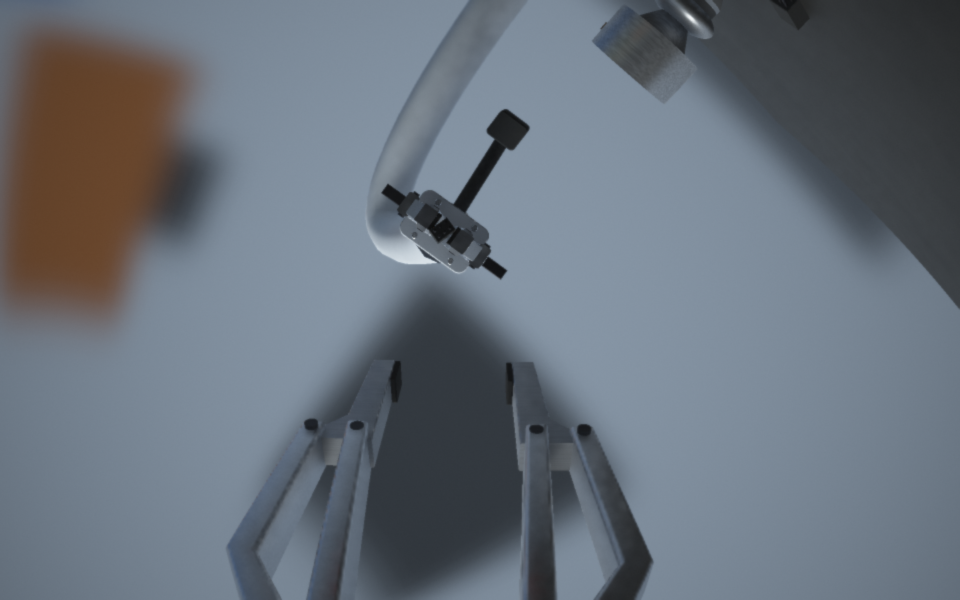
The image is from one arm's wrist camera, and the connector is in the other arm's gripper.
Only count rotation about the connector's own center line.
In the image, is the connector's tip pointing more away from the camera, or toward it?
toward
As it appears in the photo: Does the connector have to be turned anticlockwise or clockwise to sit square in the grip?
anticlockwise
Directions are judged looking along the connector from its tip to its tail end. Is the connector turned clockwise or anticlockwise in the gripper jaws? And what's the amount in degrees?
clockwise, 17 deg
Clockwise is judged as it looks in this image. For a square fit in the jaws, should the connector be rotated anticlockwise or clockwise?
anticlockwise
